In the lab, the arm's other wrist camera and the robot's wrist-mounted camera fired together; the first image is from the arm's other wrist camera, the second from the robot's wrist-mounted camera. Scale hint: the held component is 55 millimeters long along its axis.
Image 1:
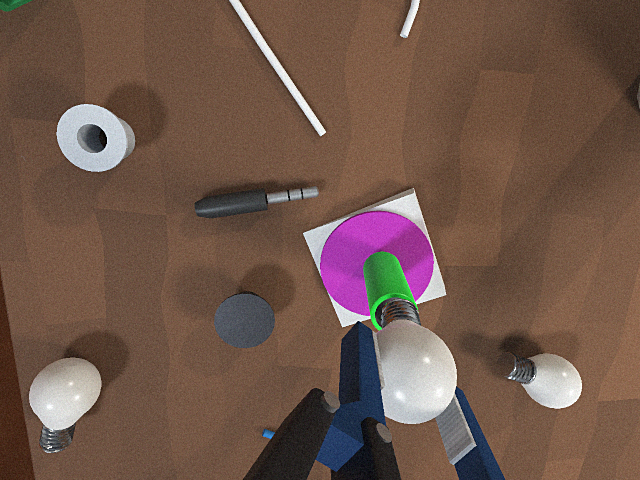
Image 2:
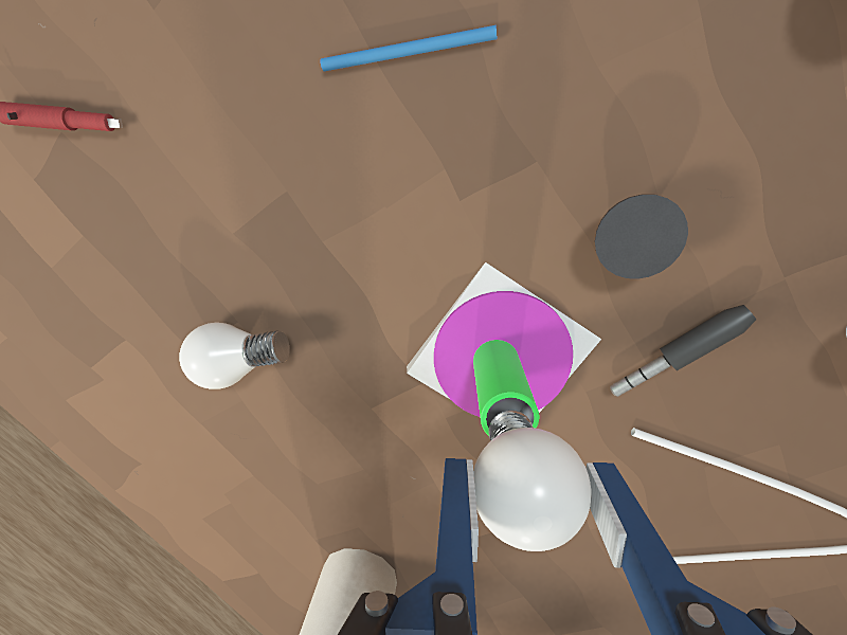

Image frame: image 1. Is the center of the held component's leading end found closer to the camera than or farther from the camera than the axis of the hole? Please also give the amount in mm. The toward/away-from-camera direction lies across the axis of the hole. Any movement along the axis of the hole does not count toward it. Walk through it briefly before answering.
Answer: Image 1: leading end at (399, 313), hole at (394, 314)
Image 2: leading end at (510, 429), hole at (510, 418)
Let g be the gap along the axis, d the offset away from image 1's camera, and s the offset to the right in image 1
s ≈ 2.5 mm
In image 1 it looks -0.1 mm out along the axis: 0.51 g + 0.86 d - 0.01 s = -0.1
In image 2 it looks 4.0 mm out along the axis: 0.52 g - 0.67 d + 0.53 s = 4.0
Solving: g = 2.9 mm, d = -1.8 mm
Answer: Closer, 1.8 mm
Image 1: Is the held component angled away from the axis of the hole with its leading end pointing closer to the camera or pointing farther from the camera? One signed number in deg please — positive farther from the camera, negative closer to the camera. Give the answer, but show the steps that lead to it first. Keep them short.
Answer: Leading end at (399, 313)
50 mm back along its center line: (410, 397)
If it were straight, that would be at (422, 389)
The difference has a component of 5.4 px farther from the camera
At about 2.45 px/mm, that's 5.4 / 2.45 = 2.2 mm
Its rear end leans asin(2.2 / 50) = 3° that way, so its leading end points closer to the camera
Answer: -3
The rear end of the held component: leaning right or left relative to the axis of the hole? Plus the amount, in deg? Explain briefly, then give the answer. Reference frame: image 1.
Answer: Leading end at (399, 313)
50 mm back along its center line: (410, 397)
If it were straight, that would be at (422, 389)
The difference has a component of 14.6 px left
At about 3.01 px/mm, that's 14.6 / 3.01 = 4.9 mm
Its rear end leans asin(4.9 / 50) = 6° that way, so its leading end points right
Answer: Left, 6 degrees
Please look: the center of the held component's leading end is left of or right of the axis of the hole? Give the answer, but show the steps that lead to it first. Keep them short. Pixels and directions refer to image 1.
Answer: Leading end at (399, 313), hole at (394, 314)
Gap along the axis ≈ 2.9 mm
Pushed straight in, it lands at (398, 310)
Its miss has a component of 5.4 px right
Scale that way ≈ 2.16 px/mm
Offset = 5.4 / 2.16 = 2.5 mm
Answer: Right
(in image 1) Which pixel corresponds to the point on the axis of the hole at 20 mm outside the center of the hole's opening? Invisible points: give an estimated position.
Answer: (401, 339)
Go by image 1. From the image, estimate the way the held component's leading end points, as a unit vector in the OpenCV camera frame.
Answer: [0.13, -0.38, 0.91]
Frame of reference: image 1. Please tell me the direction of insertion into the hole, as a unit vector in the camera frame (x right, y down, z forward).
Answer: [0.05, -0.32, 0.95]
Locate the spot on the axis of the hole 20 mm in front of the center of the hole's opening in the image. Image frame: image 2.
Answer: (517, 449)
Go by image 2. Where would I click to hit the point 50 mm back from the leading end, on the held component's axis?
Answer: (538, 512)
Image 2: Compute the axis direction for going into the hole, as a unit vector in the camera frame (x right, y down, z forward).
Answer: [0.05, -0.32, 0.95]
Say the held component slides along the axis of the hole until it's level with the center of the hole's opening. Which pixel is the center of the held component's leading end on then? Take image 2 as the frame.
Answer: (509, 425)
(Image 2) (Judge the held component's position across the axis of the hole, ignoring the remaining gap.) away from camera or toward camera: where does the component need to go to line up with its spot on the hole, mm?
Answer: toward camera, 2.9 mm
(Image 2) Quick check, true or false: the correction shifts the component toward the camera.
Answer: True
